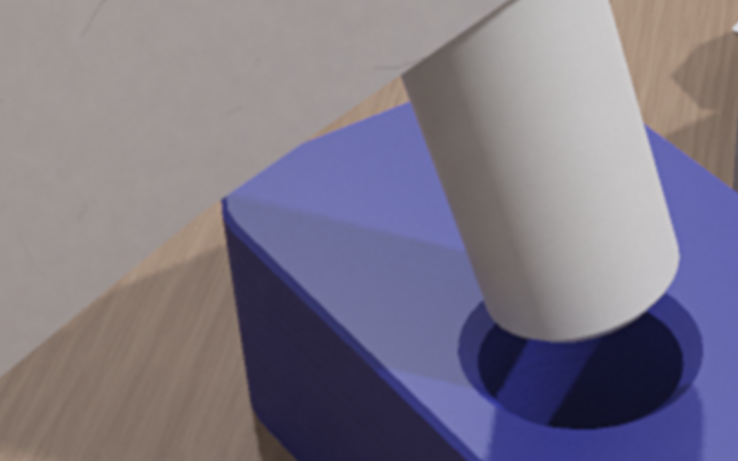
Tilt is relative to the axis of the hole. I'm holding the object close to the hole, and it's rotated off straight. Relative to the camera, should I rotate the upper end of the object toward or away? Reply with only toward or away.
toward
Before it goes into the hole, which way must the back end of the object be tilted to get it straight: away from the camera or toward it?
The back end must be tilted 1.6° toward the camera.
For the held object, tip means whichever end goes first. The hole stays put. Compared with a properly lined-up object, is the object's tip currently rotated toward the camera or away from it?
The tip is rotated 1.6° toward the camera.
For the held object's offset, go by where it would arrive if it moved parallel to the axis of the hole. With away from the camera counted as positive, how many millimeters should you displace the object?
0.6 mm
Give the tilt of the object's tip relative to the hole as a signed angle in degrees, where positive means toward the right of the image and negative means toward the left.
+15.0°
